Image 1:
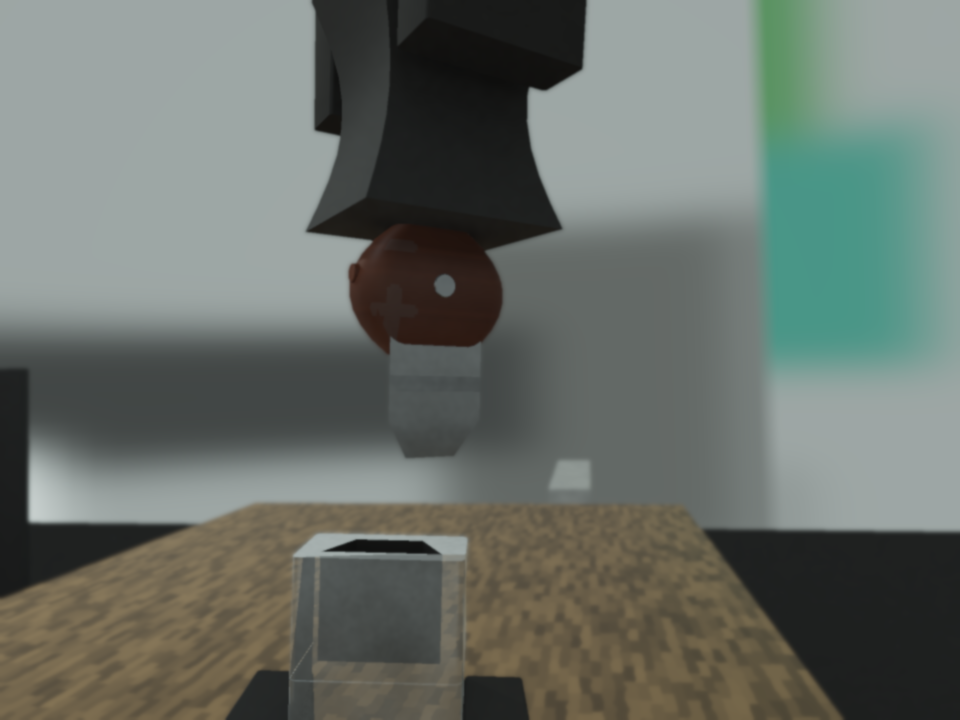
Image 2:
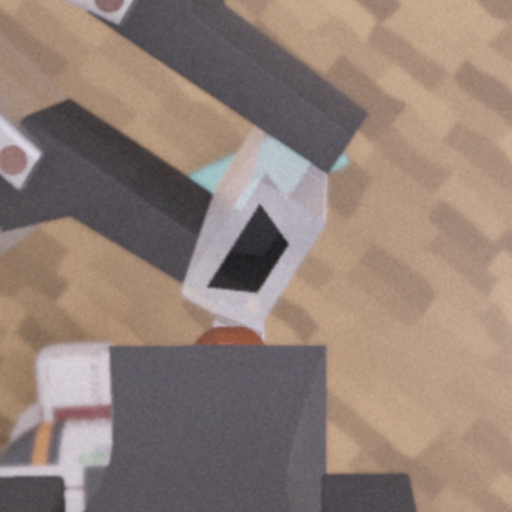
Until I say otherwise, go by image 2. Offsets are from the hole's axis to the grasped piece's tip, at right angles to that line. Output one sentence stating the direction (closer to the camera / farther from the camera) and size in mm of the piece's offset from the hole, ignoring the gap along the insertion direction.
The piece is 5 mm farther from the camera.
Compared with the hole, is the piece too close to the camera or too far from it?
Too far
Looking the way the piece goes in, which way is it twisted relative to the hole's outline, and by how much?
Counterclockwise, 32°
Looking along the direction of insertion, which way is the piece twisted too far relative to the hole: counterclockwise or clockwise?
counterclockwise
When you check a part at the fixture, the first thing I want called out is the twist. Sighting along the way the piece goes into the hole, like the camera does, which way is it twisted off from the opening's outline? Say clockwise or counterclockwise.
counterclockwise
